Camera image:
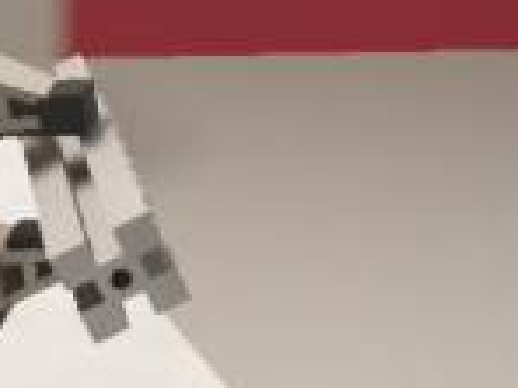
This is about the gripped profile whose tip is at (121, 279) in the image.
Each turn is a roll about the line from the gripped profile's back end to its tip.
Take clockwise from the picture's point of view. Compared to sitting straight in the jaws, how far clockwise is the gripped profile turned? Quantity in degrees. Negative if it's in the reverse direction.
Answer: -18
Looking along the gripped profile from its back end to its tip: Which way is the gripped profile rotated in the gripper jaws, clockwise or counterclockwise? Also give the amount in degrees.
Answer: 18 degrees clockwise
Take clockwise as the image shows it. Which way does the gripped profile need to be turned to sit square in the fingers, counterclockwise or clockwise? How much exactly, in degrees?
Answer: 18 degrees clockwise
